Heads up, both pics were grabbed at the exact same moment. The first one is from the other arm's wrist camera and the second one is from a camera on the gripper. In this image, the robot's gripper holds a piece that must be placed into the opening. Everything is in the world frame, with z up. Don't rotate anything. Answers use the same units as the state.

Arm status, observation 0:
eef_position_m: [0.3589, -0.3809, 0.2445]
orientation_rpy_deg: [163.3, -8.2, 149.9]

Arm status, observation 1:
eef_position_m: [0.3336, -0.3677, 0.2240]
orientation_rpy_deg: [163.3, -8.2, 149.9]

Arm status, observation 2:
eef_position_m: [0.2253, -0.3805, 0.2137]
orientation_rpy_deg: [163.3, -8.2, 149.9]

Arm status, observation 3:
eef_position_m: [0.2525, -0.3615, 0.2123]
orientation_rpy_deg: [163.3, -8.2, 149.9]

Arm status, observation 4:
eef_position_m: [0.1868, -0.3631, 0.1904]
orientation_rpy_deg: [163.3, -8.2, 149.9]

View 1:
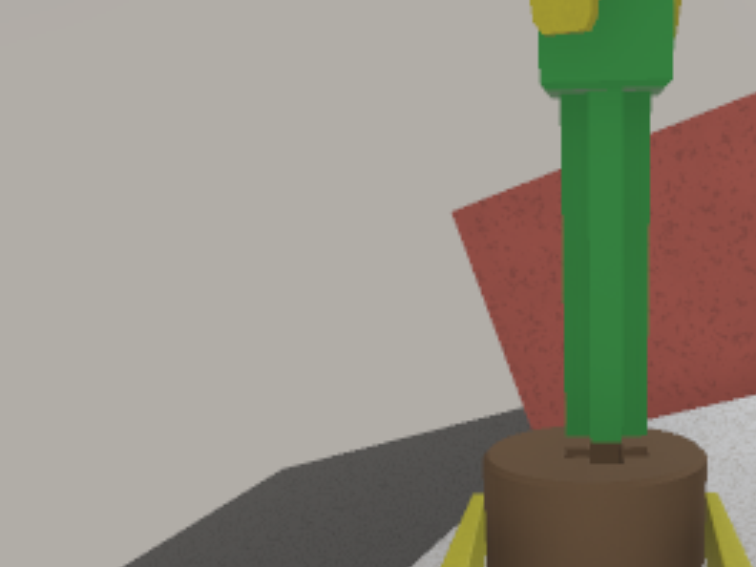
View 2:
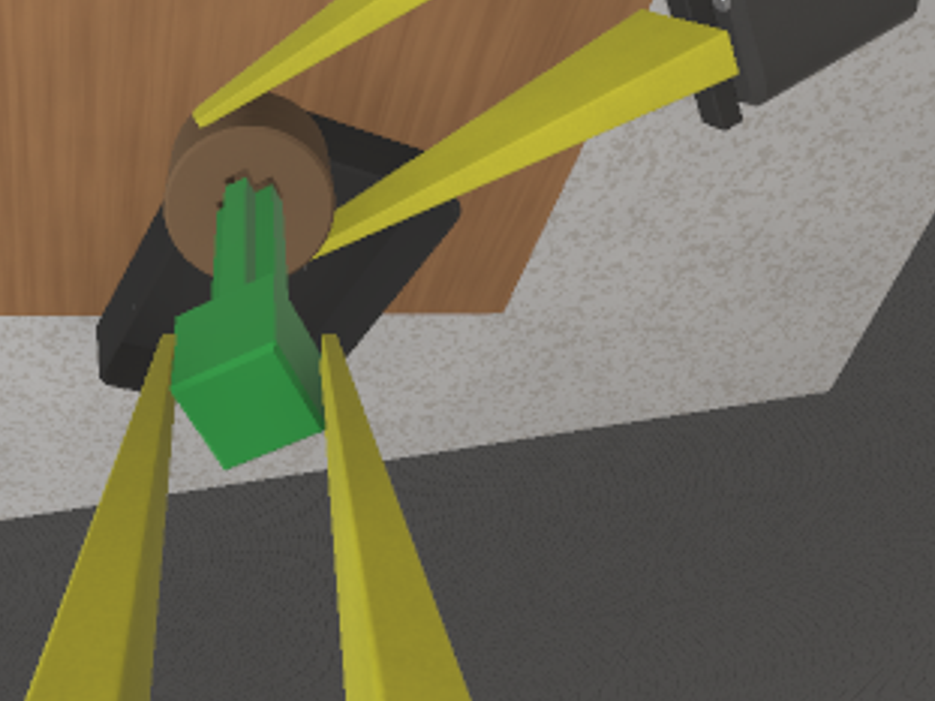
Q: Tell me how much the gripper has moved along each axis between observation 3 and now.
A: [-0.0657, -0.0016, -0.0219]
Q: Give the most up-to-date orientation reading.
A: [163.3, -8.2, 149.9]
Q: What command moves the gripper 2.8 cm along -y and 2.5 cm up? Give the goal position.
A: [0.1868, -0.3911, 0.2154]
